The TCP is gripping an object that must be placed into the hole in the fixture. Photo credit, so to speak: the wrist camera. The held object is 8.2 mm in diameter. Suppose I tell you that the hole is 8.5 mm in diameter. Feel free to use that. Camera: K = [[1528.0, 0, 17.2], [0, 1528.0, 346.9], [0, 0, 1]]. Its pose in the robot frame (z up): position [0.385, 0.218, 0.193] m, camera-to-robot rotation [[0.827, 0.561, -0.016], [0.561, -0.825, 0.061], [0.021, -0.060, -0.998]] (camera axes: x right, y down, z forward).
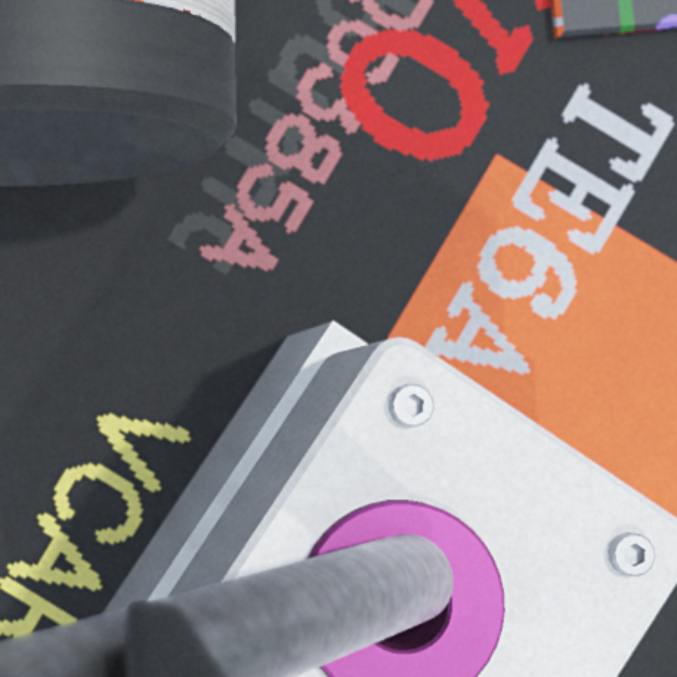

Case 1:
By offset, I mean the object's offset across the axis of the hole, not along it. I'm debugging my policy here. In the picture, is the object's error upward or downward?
Upward
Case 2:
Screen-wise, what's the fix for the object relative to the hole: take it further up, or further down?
Take it further down on the screen.
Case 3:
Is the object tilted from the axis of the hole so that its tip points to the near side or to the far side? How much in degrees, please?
32.2 degrees to the far side
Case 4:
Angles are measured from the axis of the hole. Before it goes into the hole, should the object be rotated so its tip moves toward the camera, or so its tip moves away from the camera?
It should be rotated so its tip moves toward the camera.
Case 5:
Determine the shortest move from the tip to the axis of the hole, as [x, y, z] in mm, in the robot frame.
[1.6, -2.1, 0.0]
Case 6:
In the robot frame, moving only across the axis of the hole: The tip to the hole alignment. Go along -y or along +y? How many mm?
2.1 mm -y
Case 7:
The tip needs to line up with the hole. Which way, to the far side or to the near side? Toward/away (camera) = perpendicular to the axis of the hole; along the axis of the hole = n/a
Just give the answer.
far side
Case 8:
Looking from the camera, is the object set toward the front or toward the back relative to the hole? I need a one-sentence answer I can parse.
It is set toward the front.
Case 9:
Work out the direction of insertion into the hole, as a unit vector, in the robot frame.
[0.00, 0.00, -1.00]
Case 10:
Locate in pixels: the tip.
(409, 578)
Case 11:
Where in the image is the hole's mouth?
(403, 604)
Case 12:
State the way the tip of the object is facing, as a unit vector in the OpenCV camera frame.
[0.55, 0.01, 0.84]
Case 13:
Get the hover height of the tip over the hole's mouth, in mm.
2.5
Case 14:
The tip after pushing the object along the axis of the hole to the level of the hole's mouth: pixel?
(401, 575)
